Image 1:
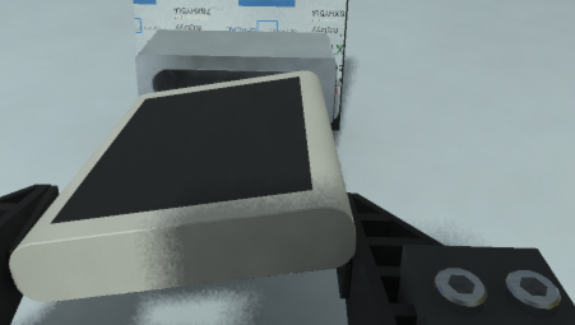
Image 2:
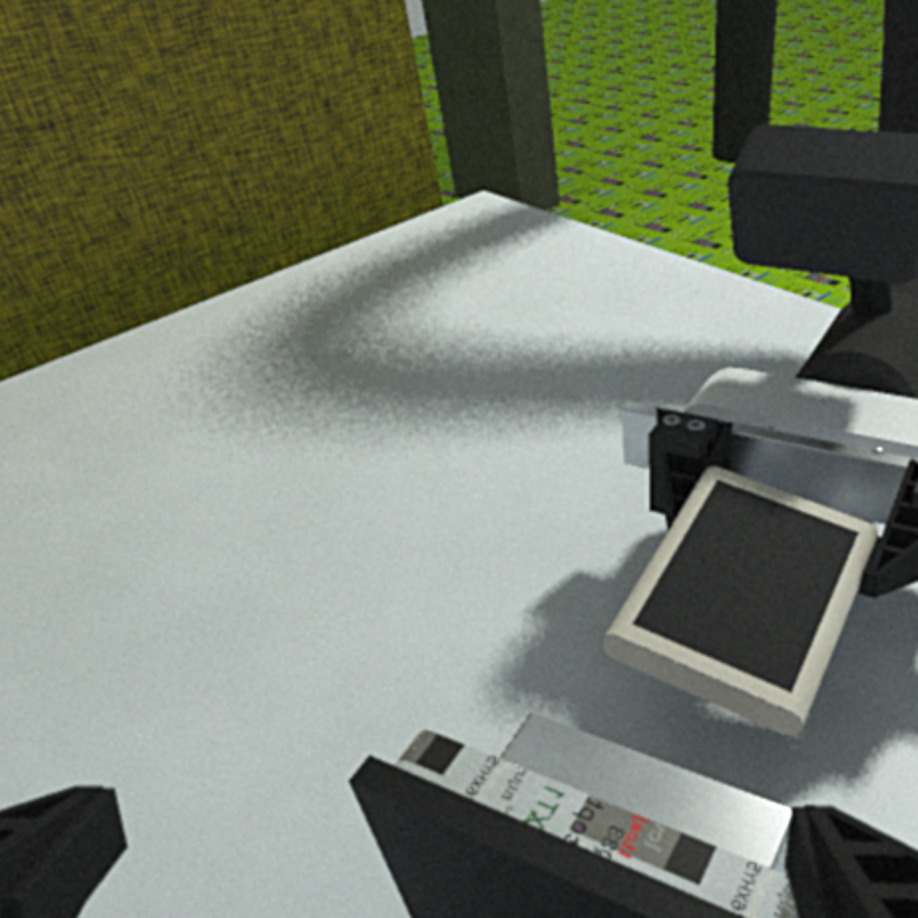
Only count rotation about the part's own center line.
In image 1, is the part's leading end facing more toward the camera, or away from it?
away

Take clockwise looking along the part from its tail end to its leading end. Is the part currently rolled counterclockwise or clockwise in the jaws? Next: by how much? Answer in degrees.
counterclockwise, 10.0°

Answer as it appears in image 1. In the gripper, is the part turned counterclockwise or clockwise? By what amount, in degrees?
counterclockwise, 10.0°

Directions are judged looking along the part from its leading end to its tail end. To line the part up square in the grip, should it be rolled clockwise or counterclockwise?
counterclockwise

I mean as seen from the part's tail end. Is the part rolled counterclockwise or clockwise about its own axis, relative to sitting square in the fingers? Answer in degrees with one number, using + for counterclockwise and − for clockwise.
10.0
